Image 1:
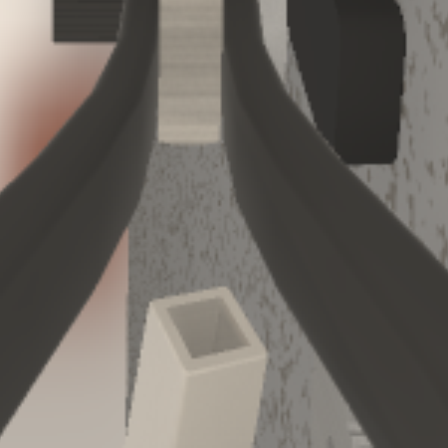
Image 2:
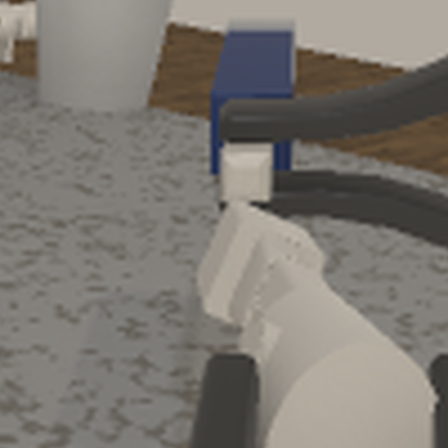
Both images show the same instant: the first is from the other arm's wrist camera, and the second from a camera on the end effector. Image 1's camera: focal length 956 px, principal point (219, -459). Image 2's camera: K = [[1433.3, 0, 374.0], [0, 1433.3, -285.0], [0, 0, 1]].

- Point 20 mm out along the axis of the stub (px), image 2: (240, 219)
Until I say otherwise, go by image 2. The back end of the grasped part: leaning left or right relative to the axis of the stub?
Right
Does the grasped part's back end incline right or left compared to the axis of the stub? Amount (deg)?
6° right
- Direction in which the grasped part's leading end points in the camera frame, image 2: [-0.18, 0.18, 0.97]
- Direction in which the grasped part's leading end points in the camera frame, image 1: [0.17, -0.98, 0.04]
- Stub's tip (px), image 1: (189, 132)
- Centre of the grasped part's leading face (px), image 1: (207, 326)
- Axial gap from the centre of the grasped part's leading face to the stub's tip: 26.9 mm
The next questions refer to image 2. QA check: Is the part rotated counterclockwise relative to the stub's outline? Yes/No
No
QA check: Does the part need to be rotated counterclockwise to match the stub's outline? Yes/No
Yes
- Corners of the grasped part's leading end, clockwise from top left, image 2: (231, 196), (308, 230), (272, 315), (193, 280)
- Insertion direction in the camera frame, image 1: [0.02, -1.00, -0.09]
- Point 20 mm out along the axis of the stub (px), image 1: (186, 267)
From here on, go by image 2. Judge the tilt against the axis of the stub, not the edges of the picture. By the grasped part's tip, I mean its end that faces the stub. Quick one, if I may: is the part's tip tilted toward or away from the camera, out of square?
Away
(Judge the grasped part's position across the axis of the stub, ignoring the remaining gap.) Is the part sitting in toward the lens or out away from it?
out
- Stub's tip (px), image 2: (245, 181)
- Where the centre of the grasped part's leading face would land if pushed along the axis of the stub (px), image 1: (211, 142)
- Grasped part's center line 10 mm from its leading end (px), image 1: (195, 400)
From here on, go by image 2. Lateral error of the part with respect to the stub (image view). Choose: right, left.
Right
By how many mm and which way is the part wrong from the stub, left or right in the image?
2.3 mm right
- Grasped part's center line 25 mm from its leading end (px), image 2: (269, 290)
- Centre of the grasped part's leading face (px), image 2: (251, 255)
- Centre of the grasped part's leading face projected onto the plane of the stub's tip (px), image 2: (257, 199)
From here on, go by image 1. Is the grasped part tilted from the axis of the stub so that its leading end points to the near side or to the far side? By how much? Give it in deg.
7° to the far side
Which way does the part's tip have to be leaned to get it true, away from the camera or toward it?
Toward
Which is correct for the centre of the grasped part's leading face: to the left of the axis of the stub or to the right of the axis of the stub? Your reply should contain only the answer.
Right
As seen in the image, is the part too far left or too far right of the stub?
Too far right
